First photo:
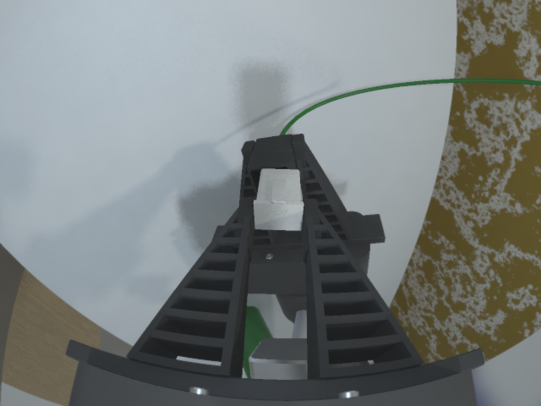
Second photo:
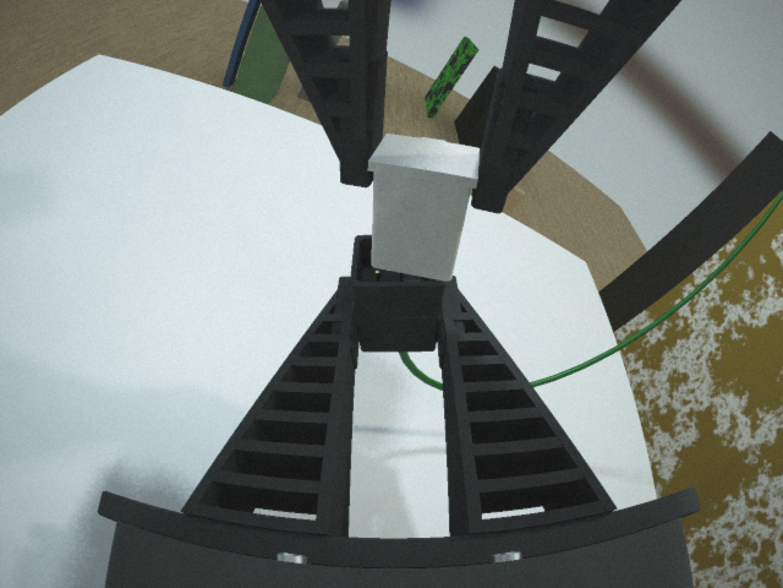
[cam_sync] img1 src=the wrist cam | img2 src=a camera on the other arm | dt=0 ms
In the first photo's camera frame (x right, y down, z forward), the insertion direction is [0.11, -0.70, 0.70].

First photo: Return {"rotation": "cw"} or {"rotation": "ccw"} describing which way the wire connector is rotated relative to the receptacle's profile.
{"rotation": "cw"}

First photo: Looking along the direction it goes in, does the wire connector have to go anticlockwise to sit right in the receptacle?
Yes
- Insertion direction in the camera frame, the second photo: [0.02, 0.64, 0.77]
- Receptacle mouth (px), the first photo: (271, 180)
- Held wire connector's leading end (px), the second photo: (415, 255)

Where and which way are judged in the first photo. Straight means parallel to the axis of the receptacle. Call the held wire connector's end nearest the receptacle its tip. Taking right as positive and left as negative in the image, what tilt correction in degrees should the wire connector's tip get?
3°

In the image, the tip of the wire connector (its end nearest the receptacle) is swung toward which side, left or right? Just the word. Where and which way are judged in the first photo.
left
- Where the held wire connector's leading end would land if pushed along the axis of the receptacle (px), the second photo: (415, 258)
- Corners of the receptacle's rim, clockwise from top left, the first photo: (249, 170), (287, 166), (293, 189), (257, 192)

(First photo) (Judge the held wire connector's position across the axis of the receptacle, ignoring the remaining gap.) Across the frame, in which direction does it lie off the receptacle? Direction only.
right

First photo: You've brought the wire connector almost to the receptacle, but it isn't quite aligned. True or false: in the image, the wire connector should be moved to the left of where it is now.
True
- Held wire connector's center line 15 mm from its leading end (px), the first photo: (279, 199)
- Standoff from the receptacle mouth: 1 mm
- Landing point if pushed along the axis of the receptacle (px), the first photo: (280, 179)
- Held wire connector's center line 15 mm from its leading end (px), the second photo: (422, 202)
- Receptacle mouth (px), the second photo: (397, 258)

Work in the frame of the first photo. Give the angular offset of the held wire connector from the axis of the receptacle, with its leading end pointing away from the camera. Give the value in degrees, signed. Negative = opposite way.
5

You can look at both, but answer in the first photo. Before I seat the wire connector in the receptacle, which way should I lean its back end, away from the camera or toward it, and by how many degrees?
Away from the camera, by 5 degrees.
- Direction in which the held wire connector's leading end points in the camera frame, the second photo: [-0.05, 0.69, 0.72]
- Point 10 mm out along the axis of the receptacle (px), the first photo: (269, 193)
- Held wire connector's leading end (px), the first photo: (280, 180)

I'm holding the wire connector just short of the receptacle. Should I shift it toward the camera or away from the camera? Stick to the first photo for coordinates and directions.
I should shift it away from the camera.
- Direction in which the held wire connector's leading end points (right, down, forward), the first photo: [0.06, -0.64, 0.76]
